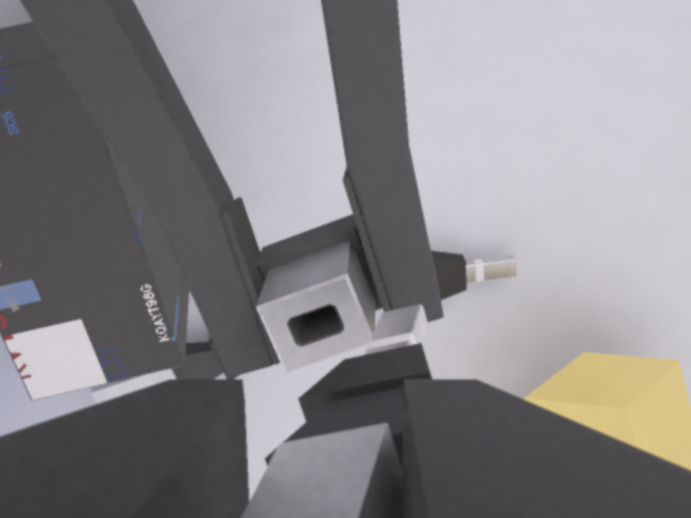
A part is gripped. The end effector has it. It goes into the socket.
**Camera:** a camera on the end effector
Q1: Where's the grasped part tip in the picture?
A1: [404, 318]

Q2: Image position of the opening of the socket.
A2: [315, 325]

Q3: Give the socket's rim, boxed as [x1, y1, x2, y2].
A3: [287, 304, 343, 346]

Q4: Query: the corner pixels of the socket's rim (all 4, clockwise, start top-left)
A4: [287, 320], [333, 304], [343, 329], [298, 346]

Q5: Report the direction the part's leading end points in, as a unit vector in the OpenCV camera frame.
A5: [0.17, -0.30, 0.94]

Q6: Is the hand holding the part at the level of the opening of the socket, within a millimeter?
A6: Yes

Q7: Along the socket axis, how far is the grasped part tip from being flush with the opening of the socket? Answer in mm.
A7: 1 mm

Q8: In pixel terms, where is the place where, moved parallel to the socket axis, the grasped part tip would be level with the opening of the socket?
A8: [404, 316]

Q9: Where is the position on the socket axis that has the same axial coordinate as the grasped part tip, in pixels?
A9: [315, 327]

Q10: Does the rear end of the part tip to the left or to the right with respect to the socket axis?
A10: Left

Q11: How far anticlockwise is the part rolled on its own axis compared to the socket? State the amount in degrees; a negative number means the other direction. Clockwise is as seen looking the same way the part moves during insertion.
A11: -4

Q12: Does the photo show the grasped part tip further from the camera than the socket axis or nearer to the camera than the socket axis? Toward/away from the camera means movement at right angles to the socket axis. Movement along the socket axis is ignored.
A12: Nearer

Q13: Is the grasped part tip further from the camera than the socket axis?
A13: No

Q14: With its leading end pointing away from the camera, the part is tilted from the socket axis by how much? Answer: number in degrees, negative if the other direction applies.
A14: -2

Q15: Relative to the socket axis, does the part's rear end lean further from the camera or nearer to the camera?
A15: Further
